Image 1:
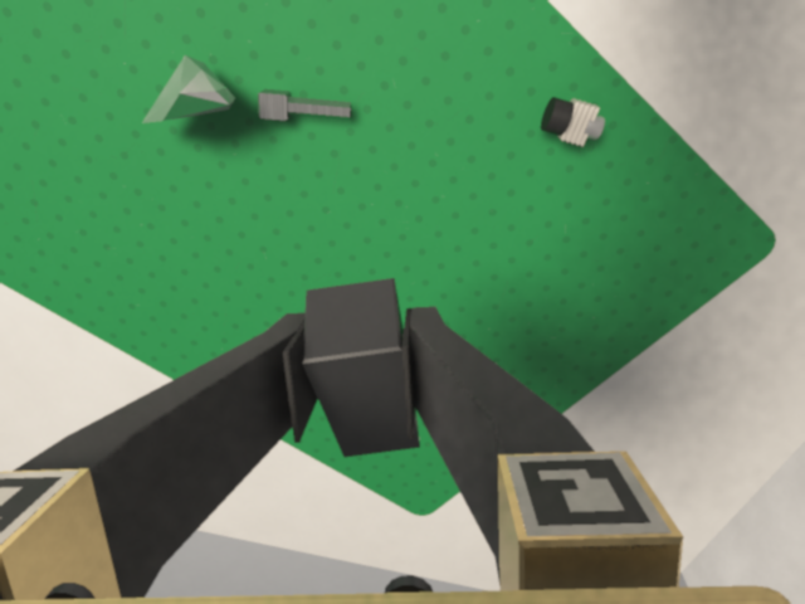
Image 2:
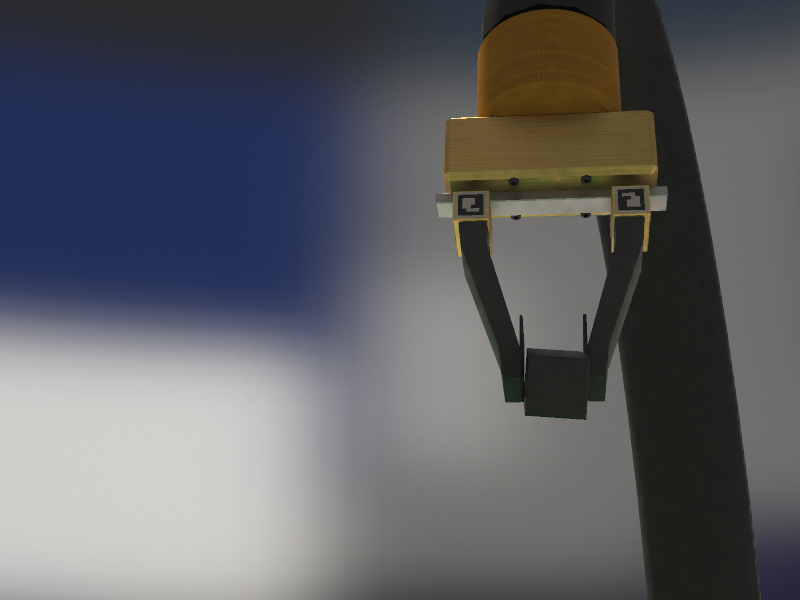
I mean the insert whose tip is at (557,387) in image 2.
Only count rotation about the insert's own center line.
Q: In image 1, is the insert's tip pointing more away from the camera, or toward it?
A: Away
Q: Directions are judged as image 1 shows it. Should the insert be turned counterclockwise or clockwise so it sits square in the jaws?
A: Clockwise
